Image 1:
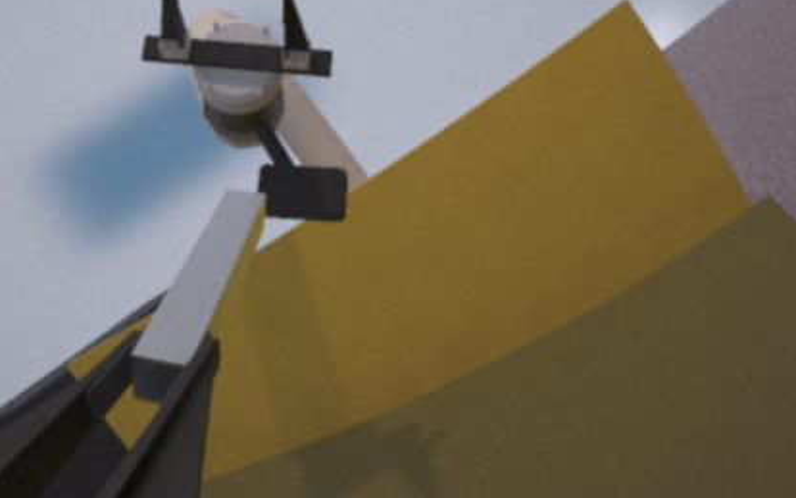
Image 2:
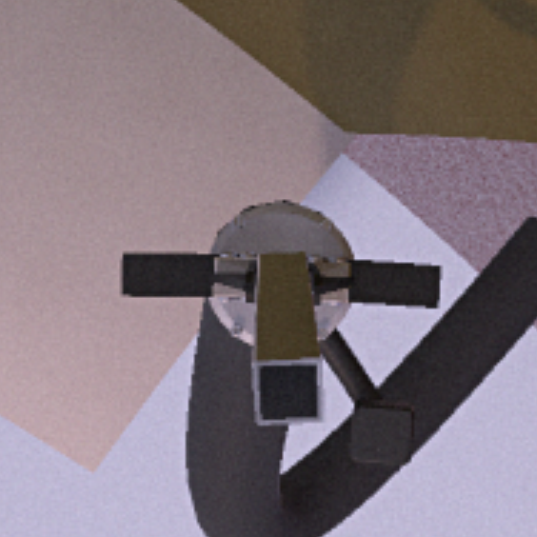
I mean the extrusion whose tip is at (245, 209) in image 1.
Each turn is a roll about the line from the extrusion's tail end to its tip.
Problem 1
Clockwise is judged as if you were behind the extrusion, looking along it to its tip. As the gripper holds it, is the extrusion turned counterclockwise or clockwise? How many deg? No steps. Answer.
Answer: Clockwise, 5 degrees

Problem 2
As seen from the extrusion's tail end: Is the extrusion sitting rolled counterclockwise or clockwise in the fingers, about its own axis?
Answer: Clockwise
